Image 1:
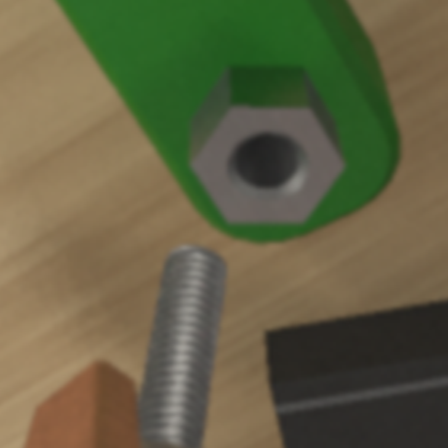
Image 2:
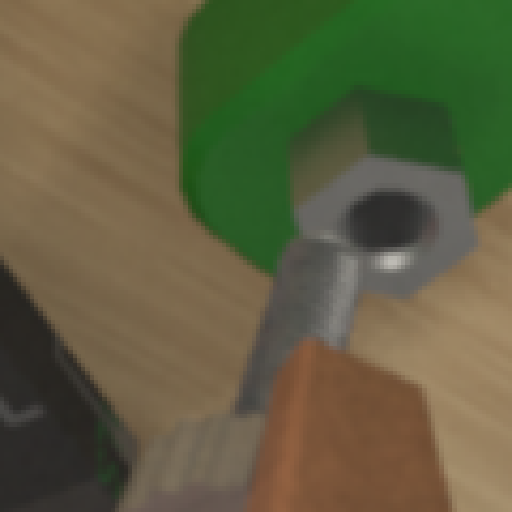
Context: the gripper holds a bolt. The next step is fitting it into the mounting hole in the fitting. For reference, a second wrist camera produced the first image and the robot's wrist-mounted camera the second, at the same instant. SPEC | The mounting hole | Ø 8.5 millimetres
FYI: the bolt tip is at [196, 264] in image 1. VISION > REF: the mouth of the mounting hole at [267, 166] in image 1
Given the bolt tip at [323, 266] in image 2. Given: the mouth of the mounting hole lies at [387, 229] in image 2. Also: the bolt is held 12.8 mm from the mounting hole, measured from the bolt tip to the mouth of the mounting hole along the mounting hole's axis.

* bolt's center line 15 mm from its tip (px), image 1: [178, 371]
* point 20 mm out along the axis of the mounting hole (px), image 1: [278, 263]
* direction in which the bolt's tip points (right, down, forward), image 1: [0.13, -0.59, 0.80]
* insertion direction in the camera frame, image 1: [-0.01, -0.38, 0.93]
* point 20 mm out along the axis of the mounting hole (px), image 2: [412, 383]
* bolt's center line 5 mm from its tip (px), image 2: [313, 301]
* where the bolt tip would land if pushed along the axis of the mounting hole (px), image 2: [313, 172]
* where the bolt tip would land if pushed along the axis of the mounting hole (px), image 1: [194, 202]

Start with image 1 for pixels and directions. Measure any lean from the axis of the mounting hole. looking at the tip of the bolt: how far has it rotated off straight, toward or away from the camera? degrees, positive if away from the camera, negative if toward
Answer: -13°

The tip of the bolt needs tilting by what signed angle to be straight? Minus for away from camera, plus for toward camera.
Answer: -13°

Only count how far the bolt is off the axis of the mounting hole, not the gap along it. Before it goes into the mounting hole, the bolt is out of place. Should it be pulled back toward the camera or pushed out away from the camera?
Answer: Pulled back

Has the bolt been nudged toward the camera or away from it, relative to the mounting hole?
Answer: Away from it

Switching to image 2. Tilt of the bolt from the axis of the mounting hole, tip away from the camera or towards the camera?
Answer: away

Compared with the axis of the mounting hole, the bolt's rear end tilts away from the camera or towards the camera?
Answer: towards
